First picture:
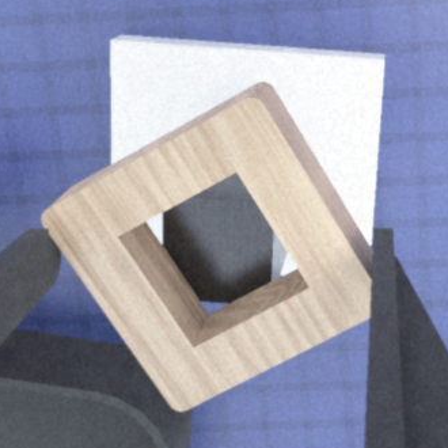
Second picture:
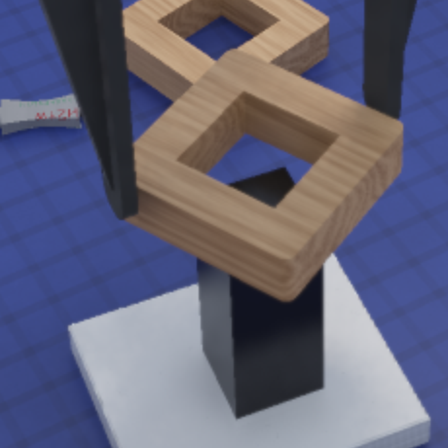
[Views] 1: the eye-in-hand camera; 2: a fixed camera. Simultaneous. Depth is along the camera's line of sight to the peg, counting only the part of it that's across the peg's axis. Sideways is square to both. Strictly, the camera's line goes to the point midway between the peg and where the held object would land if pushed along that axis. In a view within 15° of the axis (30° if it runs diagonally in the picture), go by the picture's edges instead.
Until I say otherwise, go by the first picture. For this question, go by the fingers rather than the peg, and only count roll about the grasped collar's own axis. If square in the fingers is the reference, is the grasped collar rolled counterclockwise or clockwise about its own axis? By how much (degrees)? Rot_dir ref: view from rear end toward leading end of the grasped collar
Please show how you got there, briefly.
Across its leading end, its midline runs from (163, 134) to (289, 328)
Square in the fingers, that would run from (222, 119) to (234, 341)
So it's rolled about 29° counterclockwise
Answer: 29° counterclockwise

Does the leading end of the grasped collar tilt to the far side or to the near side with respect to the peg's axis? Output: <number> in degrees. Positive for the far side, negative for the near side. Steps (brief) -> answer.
If it were straight, the grasped collar would be seen about 24° from end-on
It's seen about 25° from end-on
Its rear end leans 25 - 24 = 1° to the far side, so its leading end points to the near side
Answer: -1

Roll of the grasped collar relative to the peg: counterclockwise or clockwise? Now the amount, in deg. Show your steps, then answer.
Across its leading end, its midline runs from (163, 134) to (289, 328)
Matched to the peg, that would run from (231, 120) to (225, 341)
So it's rolled about 33° counterclockwise
Answer: 33° counterclockwise

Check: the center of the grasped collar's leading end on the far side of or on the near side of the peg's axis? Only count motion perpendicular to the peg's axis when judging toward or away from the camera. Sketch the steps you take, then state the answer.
The first picture: leading end at (228, 234), peg at (217, 252)
The second picture: leading end at (260, 190), peg at (257, 214)
Let g be the gap along the axis, d the offset away from the first picture's camera, and s the offset to the right in the first picture
s ≈ 0.4 mm
In the first picture it looks -4.0 mm out along the axis: 0.43 g + 0.9 d = -4.0
In the second picture it looks 5.3 mm out along the axis: 0.68 g - 0.73 d - 0.04 s = 5.3
Solving: g = 2.0 mm, d = -5.4 mm
Answer: near side
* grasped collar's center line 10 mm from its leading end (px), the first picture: (218, 254)
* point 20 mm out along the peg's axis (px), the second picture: (255, 149)
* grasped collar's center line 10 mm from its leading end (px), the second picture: (259, 158)
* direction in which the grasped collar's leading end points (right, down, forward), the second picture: [-0.01, 0.75, 0.66]
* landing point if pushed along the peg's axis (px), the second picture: (260, 196)
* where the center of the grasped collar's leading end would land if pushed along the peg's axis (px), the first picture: (230, 230)

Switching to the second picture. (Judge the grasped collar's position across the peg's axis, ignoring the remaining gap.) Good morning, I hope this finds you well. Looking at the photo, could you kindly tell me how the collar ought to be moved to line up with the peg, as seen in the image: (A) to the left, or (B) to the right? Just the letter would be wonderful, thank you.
A

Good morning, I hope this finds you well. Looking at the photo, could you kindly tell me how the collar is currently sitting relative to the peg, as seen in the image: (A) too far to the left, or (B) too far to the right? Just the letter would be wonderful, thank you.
B
